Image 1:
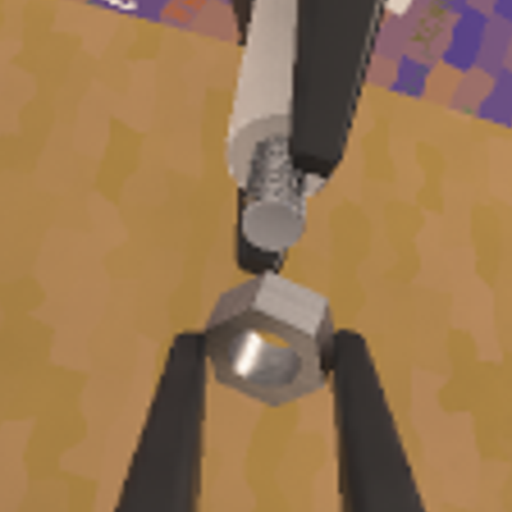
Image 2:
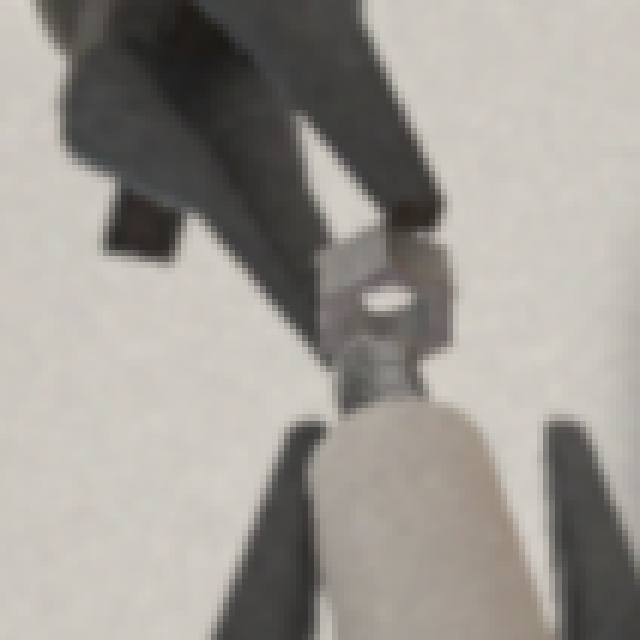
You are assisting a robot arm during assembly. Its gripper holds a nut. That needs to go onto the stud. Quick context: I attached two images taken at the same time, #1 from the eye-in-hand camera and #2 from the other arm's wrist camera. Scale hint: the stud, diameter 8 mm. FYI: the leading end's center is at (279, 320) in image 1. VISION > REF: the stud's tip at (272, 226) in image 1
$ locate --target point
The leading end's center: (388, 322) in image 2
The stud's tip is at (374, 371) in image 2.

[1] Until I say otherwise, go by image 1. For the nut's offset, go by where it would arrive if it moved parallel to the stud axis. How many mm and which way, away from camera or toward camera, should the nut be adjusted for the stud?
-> 3.6 mm toward the camera.
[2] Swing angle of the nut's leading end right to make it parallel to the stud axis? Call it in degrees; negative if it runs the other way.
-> -11
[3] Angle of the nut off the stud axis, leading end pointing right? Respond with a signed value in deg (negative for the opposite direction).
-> 11
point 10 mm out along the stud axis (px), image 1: (266, 278)
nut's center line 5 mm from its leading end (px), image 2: (384, 289)
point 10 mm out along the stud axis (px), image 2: (360, 314)
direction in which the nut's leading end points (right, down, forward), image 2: [0.11, 0.71, -0.70]
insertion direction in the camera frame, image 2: [0.18, 0.57, -0.80]
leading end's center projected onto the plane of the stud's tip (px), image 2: (408, 395)
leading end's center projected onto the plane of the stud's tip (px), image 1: (286, 252)
